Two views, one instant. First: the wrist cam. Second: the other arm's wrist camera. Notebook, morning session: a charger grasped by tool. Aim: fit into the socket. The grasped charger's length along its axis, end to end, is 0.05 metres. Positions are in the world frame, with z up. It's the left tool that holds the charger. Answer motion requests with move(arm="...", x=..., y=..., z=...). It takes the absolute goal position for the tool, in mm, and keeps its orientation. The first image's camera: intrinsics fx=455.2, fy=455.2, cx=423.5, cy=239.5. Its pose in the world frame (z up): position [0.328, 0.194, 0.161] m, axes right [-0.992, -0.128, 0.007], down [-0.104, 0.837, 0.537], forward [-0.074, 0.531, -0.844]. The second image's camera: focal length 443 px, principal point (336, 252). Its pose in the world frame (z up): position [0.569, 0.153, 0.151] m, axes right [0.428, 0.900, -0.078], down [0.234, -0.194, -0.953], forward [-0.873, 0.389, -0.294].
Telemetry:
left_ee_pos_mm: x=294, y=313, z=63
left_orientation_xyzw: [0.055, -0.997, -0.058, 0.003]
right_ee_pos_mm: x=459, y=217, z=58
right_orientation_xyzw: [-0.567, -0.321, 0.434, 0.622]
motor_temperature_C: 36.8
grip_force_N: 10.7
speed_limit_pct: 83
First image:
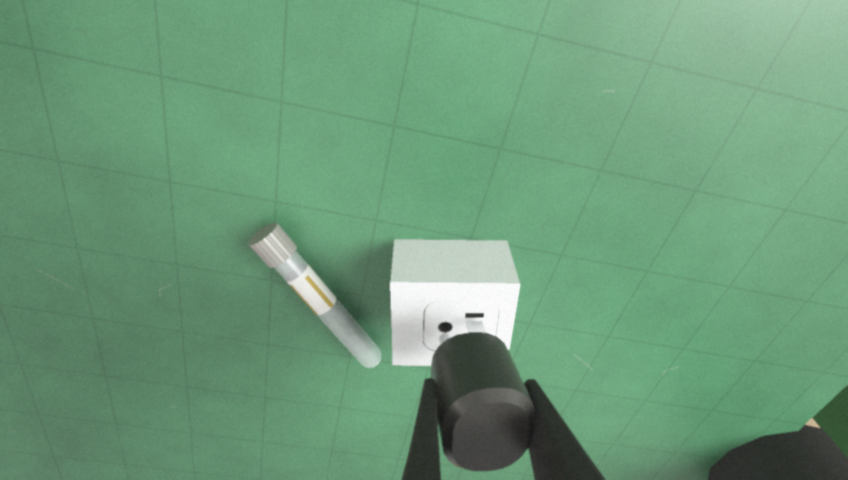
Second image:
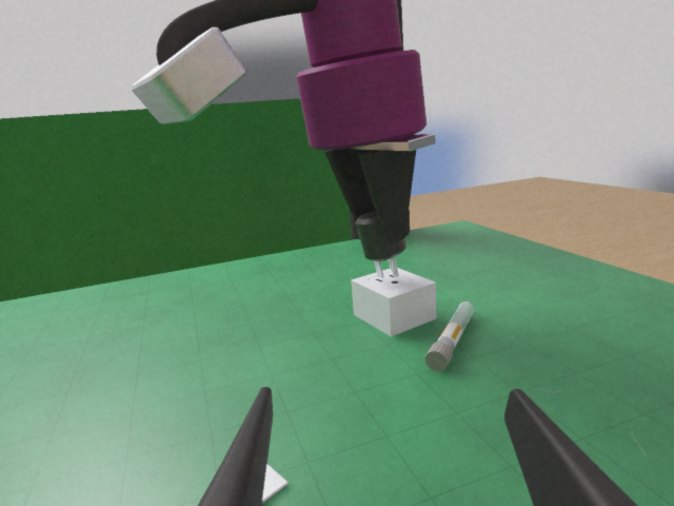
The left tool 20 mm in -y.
move(arm="left", x=294, y=293, z=63)
